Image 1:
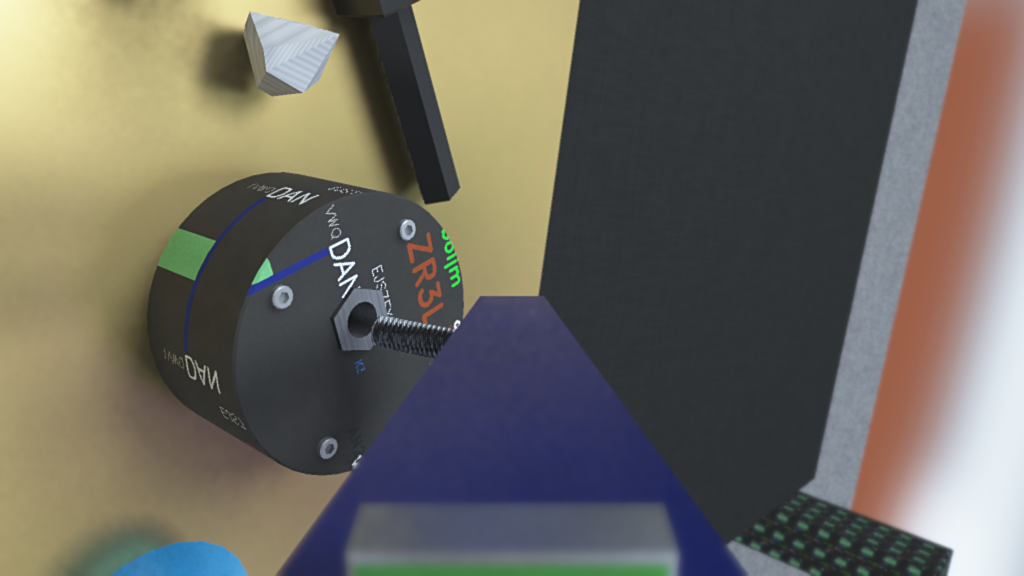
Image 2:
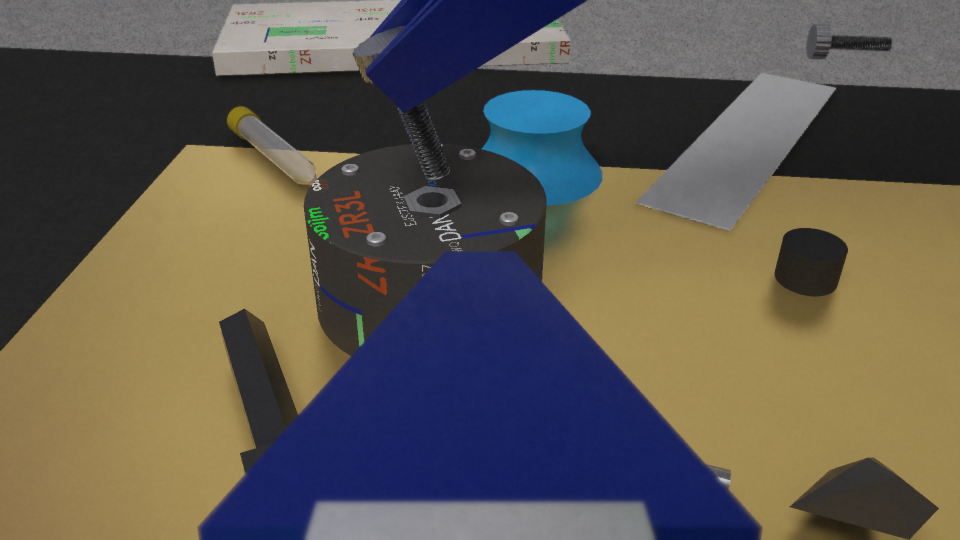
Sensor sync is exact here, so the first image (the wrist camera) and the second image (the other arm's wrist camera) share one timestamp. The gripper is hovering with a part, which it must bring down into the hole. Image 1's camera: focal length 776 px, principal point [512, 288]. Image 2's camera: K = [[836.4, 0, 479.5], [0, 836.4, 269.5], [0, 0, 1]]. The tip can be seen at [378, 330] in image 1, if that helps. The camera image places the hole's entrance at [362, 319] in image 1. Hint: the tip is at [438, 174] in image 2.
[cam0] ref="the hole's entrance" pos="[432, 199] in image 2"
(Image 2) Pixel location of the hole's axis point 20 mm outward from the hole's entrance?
[430, 139]

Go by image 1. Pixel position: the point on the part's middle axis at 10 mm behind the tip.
[415, 337]

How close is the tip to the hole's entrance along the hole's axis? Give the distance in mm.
9 mm

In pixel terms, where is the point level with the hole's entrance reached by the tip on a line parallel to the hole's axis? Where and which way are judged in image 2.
[438, 199]

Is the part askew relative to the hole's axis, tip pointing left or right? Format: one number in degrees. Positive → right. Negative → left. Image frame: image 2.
18

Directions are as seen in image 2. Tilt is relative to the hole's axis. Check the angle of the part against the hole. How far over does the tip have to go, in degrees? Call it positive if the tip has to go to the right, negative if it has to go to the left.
-18°

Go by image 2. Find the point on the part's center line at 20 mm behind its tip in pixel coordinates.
[414, 114]

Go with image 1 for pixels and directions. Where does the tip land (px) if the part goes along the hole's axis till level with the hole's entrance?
[356, 322]

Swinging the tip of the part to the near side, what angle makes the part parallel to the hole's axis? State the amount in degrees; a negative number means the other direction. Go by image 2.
-1

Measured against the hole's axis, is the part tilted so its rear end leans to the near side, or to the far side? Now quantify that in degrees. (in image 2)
1° to the far side

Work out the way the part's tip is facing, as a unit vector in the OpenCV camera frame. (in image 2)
[0.31, 0.79, 0.53]

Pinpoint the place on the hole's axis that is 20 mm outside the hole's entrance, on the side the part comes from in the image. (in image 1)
[416, 340]

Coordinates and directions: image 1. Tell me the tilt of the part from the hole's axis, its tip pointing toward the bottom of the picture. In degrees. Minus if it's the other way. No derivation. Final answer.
8

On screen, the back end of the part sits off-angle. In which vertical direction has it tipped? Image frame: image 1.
Up

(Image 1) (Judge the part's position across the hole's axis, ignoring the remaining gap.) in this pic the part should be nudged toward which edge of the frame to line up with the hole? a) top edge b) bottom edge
a
